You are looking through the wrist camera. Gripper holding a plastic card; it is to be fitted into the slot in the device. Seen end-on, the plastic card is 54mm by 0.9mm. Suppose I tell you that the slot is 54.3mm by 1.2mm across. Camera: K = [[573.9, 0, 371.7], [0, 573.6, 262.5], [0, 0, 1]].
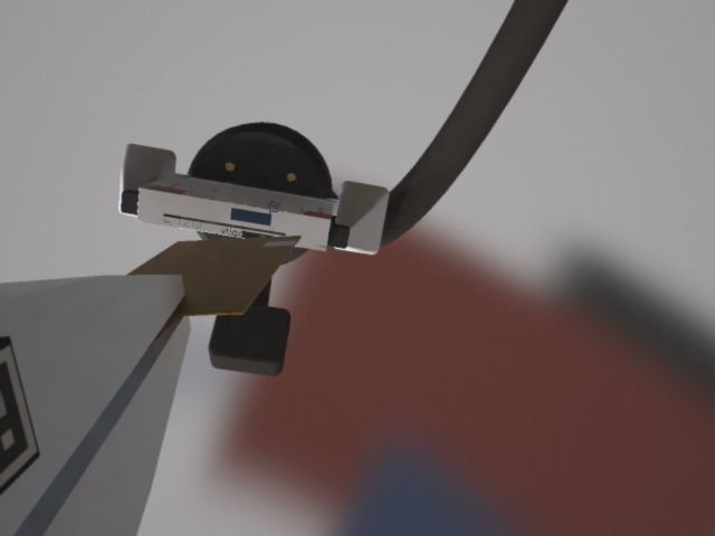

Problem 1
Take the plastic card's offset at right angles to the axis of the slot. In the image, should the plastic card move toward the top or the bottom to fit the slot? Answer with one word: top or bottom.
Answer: top

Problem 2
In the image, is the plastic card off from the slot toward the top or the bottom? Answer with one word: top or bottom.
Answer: bottom

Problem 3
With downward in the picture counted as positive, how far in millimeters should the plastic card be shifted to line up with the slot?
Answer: -4 mm

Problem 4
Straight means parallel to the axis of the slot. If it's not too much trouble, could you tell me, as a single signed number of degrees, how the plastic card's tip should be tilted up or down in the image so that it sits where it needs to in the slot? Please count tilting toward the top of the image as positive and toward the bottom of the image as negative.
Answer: -2°

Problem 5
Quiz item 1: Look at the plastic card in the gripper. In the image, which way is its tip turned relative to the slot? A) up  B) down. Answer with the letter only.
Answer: A

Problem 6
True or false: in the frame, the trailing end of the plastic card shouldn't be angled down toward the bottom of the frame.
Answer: True

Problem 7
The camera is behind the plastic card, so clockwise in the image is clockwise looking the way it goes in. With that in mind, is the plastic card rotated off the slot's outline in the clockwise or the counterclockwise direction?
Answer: It's rotated off in the counterclockwise direction.

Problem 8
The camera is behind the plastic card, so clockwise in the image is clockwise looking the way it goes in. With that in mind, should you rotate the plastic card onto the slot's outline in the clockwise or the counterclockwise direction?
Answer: Rotate it in the clockwise direction.

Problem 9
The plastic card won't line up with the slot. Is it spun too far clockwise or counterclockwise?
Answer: It's spun 14° too far counterclockwise.

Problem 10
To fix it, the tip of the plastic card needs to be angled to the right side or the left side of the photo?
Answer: It needs to be angled to the left side.

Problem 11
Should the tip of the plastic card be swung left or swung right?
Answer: It should be swung left.

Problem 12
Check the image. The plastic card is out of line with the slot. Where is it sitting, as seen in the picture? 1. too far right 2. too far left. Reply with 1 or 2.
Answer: 1

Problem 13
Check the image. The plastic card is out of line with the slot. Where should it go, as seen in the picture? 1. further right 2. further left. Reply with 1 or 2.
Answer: 2

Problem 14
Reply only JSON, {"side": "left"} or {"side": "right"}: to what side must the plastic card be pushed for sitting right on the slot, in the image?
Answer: {"side": "left"}
